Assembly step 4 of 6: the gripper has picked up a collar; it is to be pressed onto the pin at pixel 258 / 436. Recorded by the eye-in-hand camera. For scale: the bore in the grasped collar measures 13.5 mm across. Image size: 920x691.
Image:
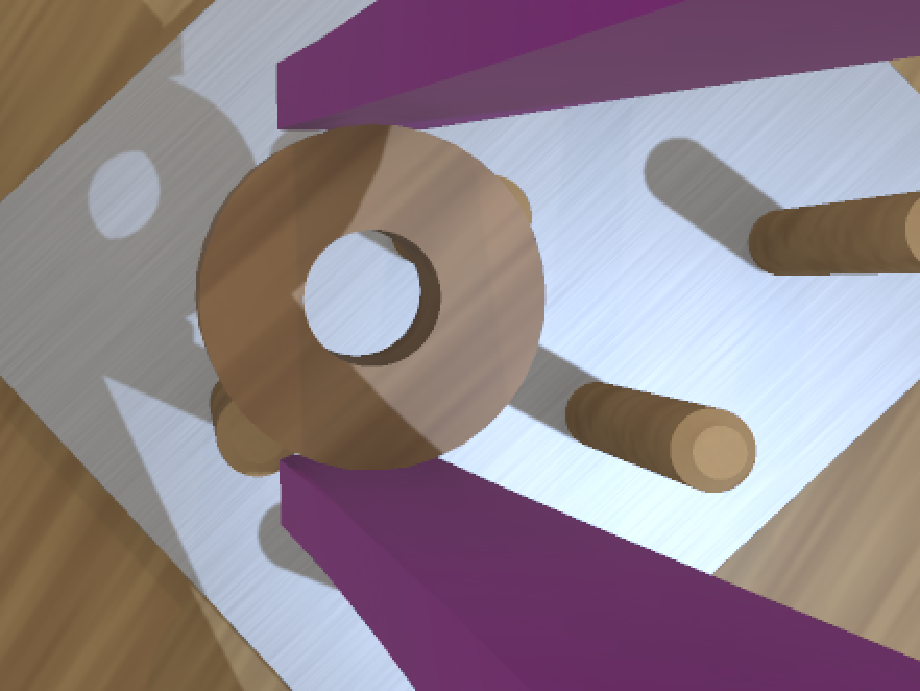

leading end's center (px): [356, 292]
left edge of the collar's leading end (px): [195, 292]
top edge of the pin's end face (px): [258, 409]
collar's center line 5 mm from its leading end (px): [364, 295]
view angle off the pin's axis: 8 deg
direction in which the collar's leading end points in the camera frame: [-0.01, -0.04, 1.00]
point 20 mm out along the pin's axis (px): [270, 461]

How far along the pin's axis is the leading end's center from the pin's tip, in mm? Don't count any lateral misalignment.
Unclear from nearly end-on: about 4 to 19 mm. A look from the side would settle it.
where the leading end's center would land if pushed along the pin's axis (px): [343, 291]

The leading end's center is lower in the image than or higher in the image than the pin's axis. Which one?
higher

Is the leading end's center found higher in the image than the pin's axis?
yes

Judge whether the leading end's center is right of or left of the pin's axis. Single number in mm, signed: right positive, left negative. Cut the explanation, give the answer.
+9.7

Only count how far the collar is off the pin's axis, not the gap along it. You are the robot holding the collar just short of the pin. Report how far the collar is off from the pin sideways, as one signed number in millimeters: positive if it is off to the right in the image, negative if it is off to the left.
+9.7 mm

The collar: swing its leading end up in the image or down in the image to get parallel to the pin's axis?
down
